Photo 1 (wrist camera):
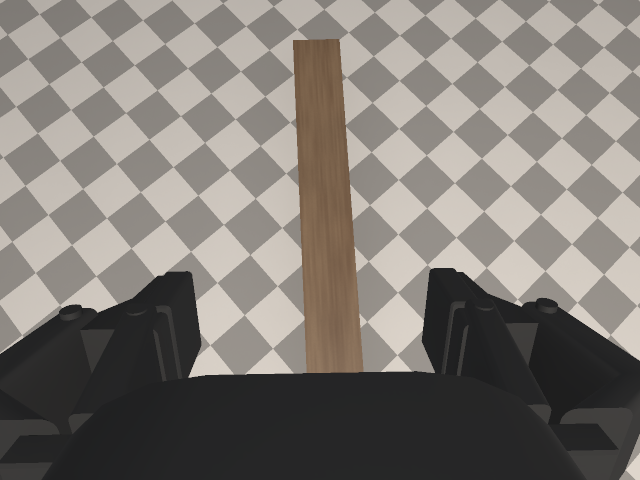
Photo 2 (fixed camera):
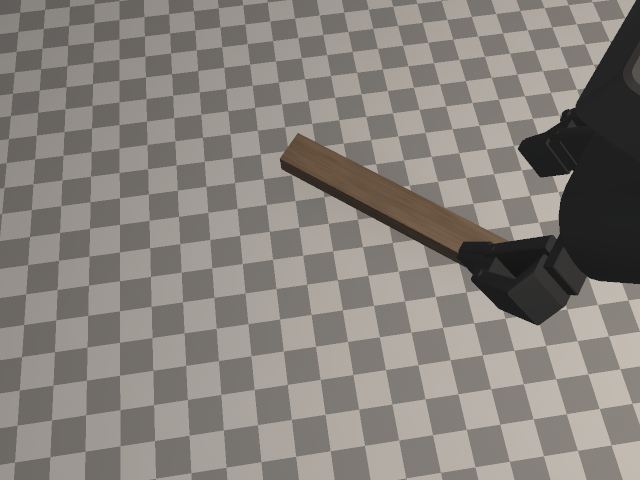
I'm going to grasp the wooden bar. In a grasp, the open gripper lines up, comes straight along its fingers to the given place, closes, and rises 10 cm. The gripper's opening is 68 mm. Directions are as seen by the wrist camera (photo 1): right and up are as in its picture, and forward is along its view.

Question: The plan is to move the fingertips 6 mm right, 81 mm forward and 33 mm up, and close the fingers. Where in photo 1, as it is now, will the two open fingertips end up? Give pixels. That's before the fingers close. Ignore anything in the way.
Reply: (259, 215) and (395, 214)

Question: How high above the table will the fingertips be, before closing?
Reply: 24 mm

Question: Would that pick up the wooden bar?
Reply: No.

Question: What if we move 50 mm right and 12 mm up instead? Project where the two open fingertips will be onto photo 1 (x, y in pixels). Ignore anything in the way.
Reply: (367, 269) and (592, 266)

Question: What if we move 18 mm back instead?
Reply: (175, 322) and (443, 318)

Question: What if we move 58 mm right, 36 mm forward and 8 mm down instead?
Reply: (374, 315) and (548, 313)

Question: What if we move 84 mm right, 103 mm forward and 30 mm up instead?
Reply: (405, 223) and (525, 222)
